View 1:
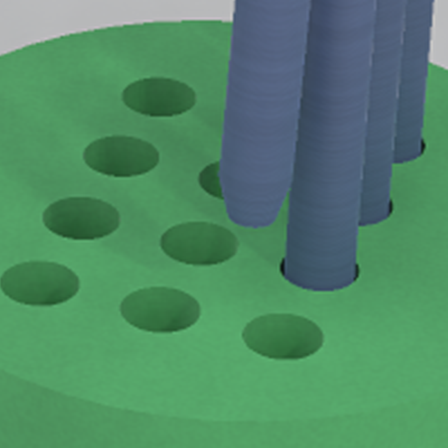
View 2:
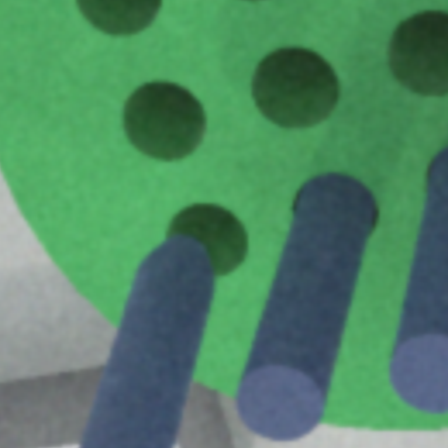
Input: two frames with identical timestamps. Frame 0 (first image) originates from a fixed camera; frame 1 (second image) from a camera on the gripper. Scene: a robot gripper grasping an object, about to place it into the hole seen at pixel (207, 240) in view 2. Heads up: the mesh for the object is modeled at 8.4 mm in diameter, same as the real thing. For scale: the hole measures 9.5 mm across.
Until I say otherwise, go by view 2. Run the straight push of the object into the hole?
No. Swing the object's back end 3° to the left, pivoting on its leading end. Shift the object 1.8 mm to the right and 5.1 mm away from the viewer. Then slide it straight in.
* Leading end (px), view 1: x=251, y=215
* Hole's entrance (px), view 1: x=283, y=336
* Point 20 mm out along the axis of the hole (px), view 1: x=292, y=191
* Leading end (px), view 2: x=182, y=259
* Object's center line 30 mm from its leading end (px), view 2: x=137, y=410
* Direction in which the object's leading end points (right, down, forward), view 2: [0.19, -0.56, 0.81]
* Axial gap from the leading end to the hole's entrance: 14.6 mm
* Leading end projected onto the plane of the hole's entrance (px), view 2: x=207, y=197
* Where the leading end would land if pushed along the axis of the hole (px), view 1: x=245, y=319
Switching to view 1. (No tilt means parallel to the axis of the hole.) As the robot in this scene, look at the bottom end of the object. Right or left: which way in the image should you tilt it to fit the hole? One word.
right
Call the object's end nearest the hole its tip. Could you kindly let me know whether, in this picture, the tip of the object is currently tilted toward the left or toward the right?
The tip is tilted toward the left.
